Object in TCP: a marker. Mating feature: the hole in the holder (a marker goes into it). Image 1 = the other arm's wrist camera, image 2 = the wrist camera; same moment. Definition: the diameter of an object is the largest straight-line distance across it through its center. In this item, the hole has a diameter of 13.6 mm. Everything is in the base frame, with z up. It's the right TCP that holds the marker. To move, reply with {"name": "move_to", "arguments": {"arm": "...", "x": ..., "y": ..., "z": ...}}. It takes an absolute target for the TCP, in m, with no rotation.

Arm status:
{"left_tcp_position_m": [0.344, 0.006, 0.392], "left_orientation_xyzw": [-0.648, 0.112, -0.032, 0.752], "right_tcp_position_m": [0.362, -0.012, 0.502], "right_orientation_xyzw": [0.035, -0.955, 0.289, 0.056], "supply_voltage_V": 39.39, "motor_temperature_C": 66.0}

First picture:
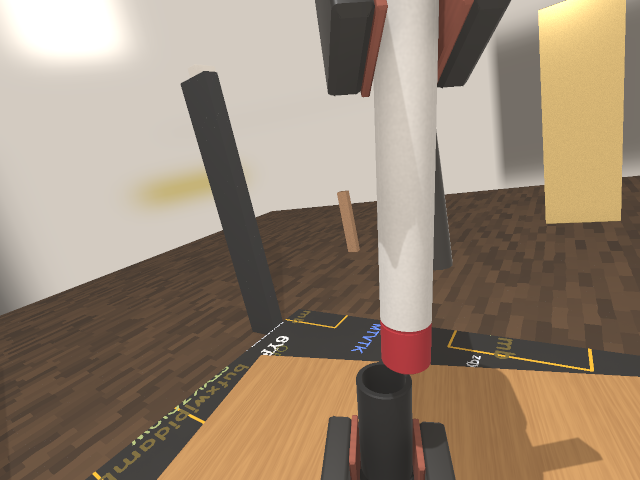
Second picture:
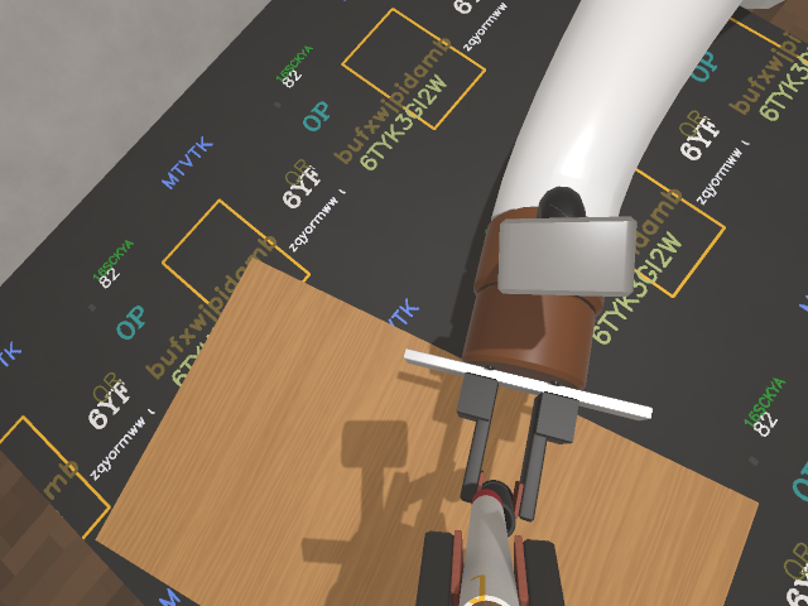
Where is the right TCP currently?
[0.362, -0.012, 0.502]
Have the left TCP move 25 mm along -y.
{"name": "move_to", "arguments": {"arm": "left", "x": 0.344, "y": -0.019, "z": 0.392}}
